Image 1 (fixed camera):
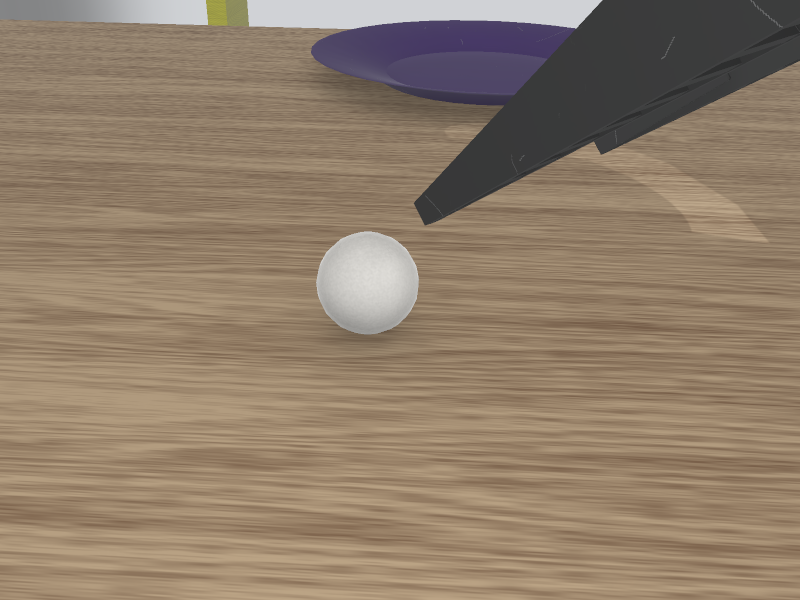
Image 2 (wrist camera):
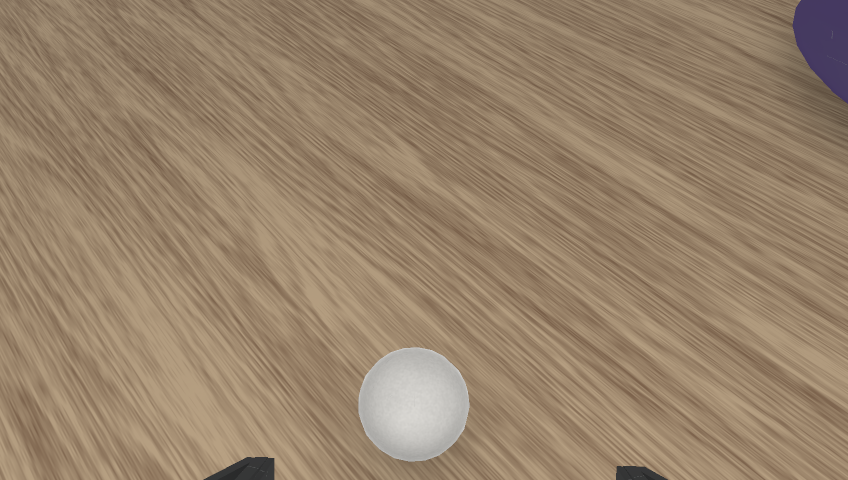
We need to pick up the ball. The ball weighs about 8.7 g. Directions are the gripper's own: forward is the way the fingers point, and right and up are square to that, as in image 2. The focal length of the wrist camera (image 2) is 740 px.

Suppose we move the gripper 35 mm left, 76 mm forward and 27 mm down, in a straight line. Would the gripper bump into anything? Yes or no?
Yes

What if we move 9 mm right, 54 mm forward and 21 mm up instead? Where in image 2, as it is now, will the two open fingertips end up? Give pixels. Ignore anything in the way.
[358, 315] and [607, 320]

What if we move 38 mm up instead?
[275, 269] and [621, 274]
